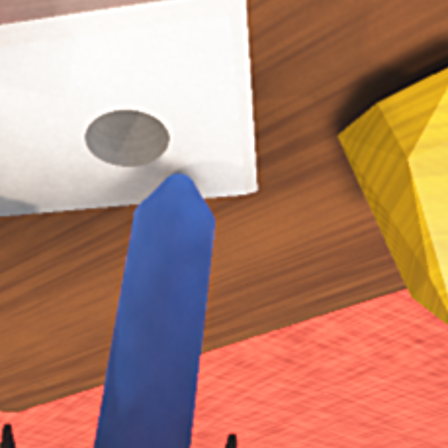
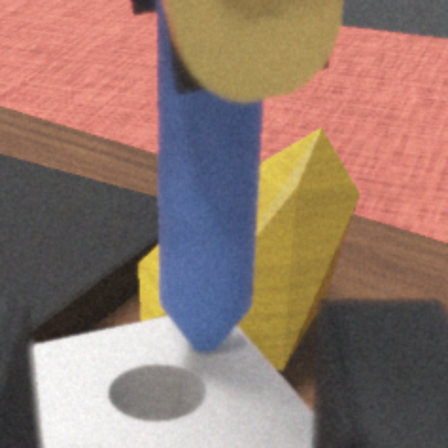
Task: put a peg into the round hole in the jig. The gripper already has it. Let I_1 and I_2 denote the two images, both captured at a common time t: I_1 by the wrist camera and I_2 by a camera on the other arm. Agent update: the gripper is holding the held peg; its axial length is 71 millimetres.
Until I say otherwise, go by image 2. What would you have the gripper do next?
Swing the peg's tail end 7 deg further from the camera, pivoting on its tip. Move the peg 6 mm to the left and 9 mm nearer to the camera. Then slide it straight in.
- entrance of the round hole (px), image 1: x=127, y=139
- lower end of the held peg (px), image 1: x=179, y=182
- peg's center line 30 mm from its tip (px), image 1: x=153, y=364
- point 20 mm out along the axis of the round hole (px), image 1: x=121, y=261
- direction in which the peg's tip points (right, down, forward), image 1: [0.17, -0.85, 0.50]
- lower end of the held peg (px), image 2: x=204, y=341
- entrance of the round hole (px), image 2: x=156, y=391
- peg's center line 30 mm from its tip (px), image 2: x=209, y=134
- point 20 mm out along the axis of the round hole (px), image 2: x=156, y=246
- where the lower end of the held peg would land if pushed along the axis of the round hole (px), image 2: x=204, y=349
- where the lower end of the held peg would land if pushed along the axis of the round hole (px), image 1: x=179, y=175
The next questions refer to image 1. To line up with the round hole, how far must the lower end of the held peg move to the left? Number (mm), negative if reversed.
8
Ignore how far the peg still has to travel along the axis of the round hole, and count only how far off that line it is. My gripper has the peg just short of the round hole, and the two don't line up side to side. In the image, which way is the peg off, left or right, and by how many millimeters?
Right, 8 mm
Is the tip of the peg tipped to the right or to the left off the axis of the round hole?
right
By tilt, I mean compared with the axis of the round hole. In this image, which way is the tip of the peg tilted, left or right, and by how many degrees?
Right, 6 degrees
